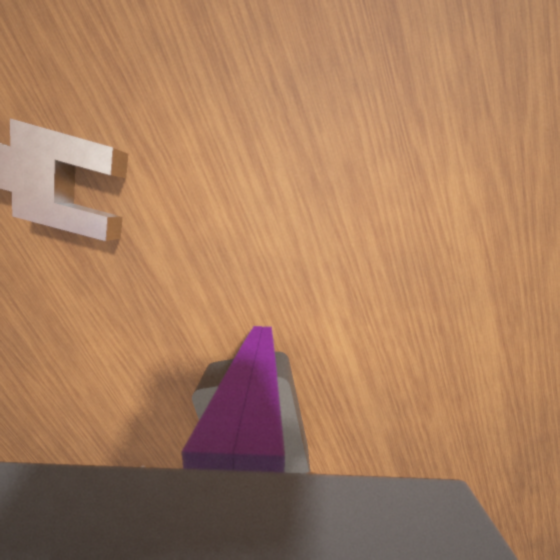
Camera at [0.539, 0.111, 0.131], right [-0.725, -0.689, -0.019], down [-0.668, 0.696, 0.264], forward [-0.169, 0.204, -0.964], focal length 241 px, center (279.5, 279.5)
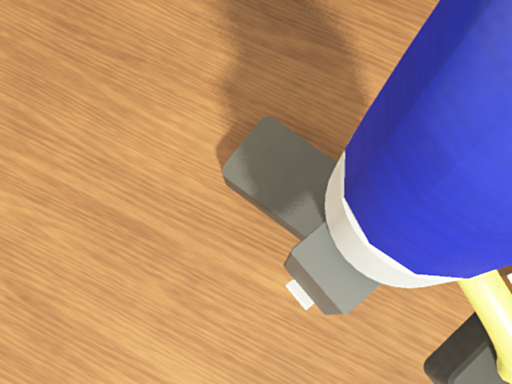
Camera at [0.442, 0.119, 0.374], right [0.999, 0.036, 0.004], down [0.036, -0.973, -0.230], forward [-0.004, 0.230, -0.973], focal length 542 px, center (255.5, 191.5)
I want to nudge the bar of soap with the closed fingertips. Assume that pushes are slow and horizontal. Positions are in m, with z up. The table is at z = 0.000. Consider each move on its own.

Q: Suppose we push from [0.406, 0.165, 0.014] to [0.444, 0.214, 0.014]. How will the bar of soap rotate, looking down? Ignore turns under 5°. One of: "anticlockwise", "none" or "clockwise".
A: clockwise

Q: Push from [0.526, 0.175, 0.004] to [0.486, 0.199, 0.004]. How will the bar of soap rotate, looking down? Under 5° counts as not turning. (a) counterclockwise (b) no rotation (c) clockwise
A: b

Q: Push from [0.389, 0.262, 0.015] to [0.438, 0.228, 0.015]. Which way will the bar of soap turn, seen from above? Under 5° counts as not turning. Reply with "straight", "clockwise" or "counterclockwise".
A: straight

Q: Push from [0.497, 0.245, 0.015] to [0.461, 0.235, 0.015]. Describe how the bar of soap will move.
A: It slides, and turns counterclockwise by about 20° (seen from above).

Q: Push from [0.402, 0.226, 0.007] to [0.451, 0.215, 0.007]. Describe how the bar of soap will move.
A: It slides along with almost no turn.
